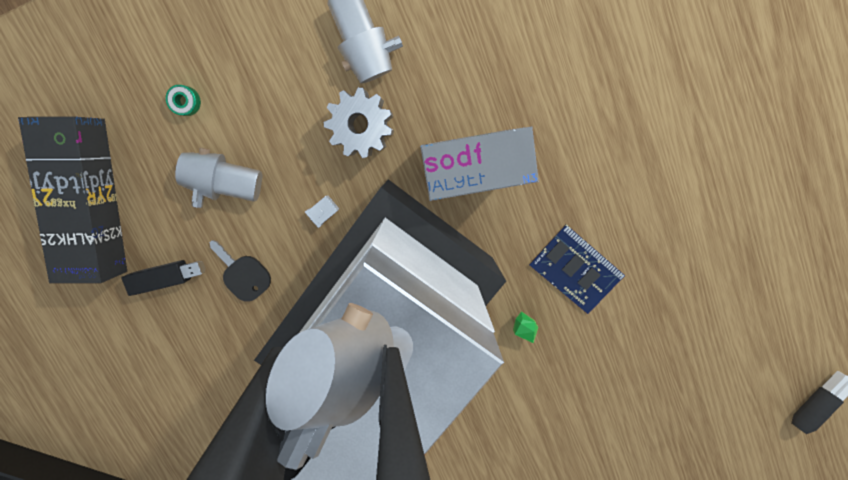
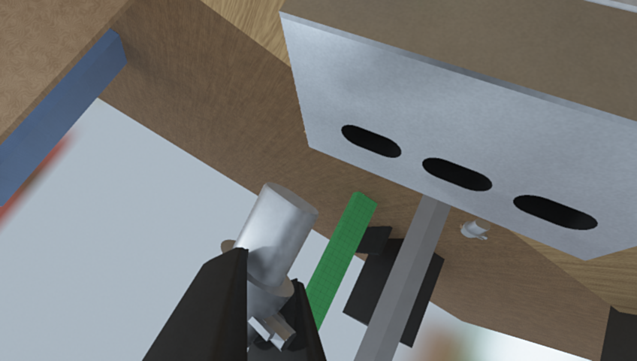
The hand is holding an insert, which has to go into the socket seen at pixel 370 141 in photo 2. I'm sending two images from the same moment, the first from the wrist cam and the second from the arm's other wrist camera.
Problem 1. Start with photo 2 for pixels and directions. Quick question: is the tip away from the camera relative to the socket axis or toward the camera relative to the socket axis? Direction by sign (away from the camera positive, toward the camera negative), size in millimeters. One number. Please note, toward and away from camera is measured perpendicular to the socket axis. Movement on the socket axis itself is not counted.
3.8
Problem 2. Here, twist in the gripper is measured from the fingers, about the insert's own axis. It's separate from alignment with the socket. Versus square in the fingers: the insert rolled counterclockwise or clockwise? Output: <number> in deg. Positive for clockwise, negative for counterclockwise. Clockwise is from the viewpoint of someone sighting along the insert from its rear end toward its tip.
27
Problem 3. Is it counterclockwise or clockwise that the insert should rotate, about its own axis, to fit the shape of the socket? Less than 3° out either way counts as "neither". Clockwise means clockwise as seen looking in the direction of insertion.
clockwise
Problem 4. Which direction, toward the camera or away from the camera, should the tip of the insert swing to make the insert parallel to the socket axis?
away
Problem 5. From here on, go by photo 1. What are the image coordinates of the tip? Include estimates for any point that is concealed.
[389, 359]
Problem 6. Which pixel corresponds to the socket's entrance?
[374, 353]
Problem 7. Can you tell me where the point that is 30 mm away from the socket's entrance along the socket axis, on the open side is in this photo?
[362, 401]
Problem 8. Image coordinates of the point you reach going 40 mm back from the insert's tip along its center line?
[318, 375]
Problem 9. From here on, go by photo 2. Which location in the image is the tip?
[292, 197]
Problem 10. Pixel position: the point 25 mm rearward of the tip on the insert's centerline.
[255, 268]
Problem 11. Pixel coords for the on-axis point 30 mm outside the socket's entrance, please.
[326, 227]
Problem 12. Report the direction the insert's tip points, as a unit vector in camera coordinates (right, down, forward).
[0.46, -0.87, -0.16]
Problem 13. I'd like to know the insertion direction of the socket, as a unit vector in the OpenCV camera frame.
[0.45, -0.83, 0.32]
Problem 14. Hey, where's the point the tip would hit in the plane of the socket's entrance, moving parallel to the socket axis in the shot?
[331, 127]
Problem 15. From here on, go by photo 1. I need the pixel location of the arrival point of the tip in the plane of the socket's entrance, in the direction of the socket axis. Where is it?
[395, 324]
